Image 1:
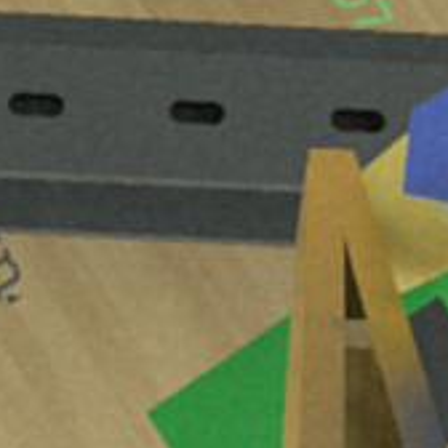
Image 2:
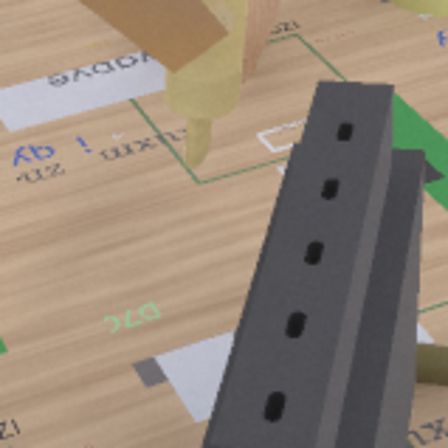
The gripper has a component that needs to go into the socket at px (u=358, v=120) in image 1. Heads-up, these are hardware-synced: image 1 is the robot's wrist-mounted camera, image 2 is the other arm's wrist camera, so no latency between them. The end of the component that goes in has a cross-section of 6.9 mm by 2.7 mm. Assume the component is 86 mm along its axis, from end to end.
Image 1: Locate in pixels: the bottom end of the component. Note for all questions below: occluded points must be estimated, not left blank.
(355, 251)
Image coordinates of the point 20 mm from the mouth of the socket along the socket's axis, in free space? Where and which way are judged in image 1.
(391, 107)
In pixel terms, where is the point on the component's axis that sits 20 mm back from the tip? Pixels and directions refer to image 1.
(397, 224)
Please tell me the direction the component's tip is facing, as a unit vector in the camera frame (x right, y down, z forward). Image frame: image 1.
[-0.04, 0.35, 0.94]
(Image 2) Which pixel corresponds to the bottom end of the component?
(197, 157)
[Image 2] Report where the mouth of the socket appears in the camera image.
(295, 324)
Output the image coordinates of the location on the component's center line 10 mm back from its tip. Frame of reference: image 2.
(201, 105)
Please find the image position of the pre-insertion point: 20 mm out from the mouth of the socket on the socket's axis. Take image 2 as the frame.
(293, 228)
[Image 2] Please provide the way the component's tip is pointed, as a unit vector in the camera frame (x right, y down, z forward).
[-0.06, 0.75, 0.66]
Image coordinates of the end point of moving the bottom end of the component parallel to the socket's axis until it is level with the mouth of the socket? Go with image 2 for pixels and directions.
(207, 295)
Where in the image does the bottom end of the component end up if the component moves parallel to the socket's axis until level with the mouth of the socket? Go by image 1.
(311, 251)
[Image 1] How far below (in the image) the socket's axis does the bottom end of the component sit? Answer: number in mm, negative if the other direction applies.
16.3
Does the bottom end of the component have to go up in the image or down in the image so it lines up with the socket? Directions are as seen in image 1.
Up
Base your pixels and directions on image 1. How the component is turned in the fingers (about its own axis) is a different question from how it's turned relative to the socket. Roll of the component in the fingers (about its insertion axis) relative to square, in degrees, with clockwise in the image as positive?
8°
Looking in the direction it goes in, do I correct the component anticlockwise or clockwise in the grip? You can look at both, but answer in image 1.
anticlockwise
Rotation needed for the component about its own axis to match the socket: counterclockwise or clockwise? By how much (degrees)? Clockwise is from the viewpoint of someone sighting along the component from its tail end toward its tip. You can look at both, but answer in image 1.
8° counterclockwise
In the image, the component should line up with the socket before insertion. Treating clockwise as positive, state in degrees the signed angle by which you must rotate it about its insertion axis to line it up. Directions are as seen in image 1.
-8°
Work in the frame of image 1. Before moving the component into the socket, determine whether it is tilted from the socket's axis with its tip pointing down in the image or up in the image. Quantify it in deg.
7° down
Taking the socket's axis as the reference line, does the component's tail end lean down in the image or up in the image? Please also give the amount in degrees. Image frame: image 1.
7° up
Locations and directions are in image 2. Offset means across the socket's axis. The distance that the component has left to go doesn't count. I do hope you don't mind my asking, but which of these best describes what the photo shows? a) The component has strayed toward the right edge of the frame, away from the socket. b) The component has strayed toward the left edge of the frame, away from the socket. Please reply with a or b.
b
